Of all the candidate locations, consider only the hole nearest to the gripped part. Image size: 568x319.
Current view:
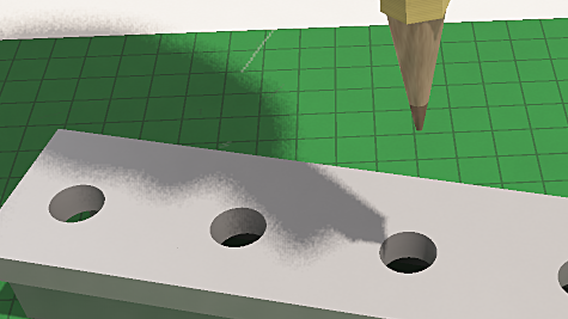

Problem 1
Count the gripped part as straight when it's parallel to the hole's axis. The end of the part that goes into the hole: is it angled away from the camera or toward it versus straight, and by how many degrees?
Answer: Toward the camera, 3°
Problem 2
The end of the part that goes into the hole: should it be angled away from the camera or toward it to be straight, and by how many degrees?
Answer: Away from the camera, 3°
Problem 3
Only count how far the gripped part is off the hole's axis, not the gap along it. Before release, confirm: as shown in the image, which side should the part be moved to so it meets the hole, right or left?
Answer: Left
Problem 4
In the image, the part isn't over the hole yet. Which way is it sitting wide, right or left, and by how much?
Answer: Right, 2 mm
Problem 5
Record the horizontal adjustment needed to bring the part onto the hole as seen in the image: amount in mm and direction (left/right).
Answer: 2 mm left
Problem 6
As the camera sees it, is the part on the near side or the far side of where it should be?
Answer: the near side
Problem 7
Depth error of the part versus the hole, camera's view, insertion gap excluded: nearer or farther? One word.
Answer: nearer
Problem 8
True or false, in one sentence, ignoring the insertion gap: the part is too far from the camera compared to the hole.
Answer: False, it is not too far from the camera.
